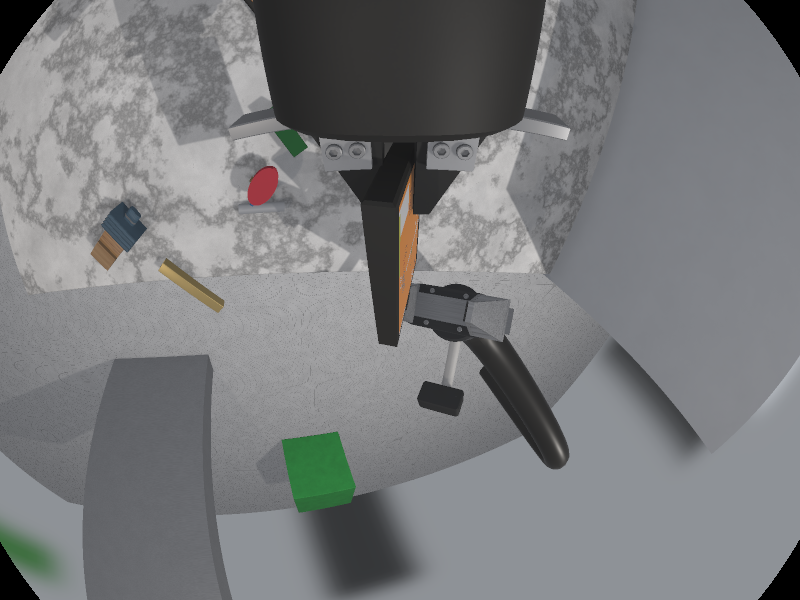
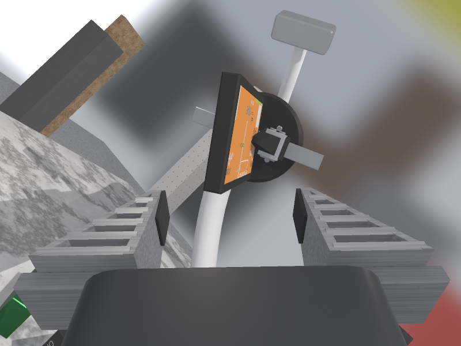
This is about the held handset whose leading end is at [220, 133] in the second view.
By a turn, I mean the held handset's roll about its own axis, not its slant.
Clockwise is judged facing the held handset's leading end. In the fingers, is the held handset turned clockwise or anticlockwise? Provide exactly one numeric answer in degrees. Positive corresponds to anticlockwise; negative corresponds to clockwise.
11

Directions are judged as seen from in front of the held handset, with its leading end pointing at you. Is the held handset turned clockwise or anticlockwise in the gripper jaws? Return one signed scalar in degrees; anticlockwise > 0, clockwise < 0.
11
